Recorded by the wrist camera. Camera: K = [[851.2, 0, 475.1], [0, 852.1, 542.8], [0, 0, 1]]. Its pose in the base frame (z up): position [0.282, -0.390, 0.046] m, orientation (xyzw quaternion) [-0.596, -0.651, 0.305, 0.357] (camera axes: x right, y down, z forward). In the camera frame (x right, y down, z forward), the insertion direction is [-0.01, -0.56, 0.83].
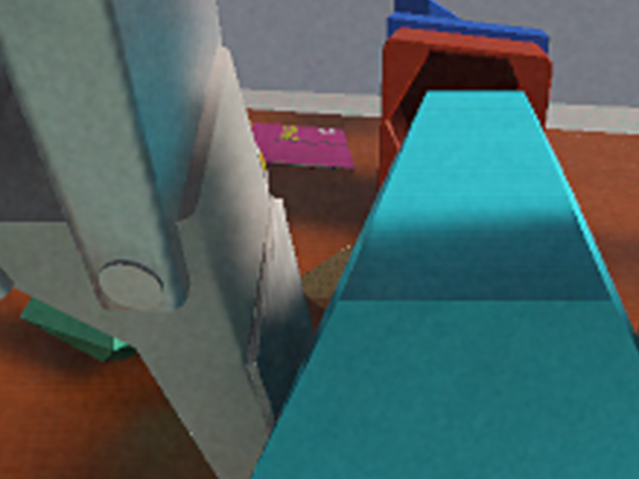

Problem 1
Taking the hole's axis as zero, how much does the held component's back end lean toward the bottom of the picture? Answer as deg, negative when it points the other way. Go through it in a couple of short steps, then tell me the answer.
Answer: Leading end at (475, 181)
50 mm back along its center line: (475, 239)
If it were straight, that would be at (479, 243)
The difference has a component of 3.9 px toward the top of the picture
At about 5.97 px/mm, that's 3.9 / 5.97 = 0.7 mm
Its back end leans asin(0.7 / 50) = 1° that way, so its leading end points toward the bottom of the picture
Final answer: -1
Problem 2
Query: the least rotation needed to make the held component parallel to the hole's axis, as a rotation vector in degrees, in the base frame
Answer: [0, 1, 1]
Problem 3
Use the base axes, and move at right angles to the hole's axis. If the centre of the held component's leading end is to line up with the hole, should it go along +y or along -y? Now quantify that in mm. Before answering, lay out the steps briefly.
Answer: Move right ≈ -2.7 mm, along [-0.05, 0.99, 0.10]
Move toward the bottom of the picture ≈ -0.3 mm, along [-0.01, 0.10, -0.99]
y: -2.7 × 0.99 + -0.3 × 0.1 = -2.7 mm
Final answer: -y, 2.7 mm
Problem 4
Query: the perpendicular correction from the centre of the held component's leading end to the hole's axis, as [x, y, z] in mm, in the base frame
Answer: [0.1, -2.7, 0.0]
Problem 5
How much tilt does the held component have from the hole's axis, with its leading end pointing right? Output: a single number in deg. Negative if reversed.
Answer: 1
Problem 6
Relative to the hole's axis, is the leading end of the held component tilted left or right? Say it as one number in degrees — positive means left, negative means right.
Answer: -1
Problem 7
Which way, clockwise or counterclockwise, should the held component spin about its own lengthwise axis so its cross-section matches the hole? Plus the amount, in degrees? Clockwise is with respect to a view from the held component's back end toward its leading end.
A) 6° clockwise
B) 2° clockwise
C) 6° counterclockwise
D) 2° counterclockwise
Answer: A
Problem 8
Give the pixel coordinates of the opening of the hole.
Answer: (462, 129)
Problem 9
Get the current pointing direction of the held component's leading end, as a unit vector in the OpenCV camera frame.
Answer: [0.00, -0.55, 0.83]
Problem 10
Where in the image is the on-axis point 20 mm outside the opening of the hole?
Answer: (462, 141)
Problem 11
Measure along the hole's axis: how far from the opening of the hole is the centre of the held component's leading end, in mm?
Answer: Unclear when looking along the axis: probably 53 to 81 mm. A look from the side would settle it.
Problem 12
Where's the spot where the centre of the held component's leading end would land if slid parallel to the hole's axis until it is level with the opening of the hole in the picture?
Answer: (472, 130)
